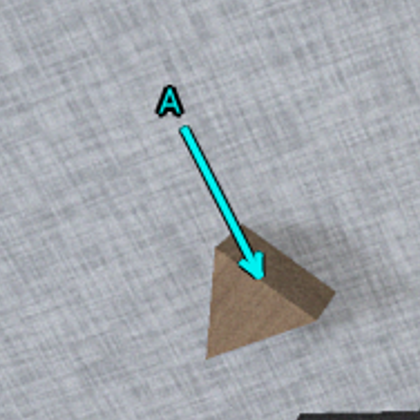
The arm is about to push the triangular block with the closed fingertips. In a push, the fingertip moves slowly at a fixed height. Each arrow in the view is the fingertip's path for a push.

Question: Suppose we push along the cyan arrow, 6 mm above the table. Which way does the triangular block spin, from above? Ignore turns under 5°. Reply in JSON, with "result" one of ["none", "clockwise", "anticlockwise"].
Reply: {"result": "none"}

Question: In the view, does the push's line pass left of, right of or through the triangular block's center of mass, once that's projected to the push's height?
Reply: Through it

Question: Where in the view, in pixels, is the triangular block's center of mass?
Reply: (258, 295)

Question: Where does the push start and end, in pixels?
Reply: From (184, 129) to (258, 274)
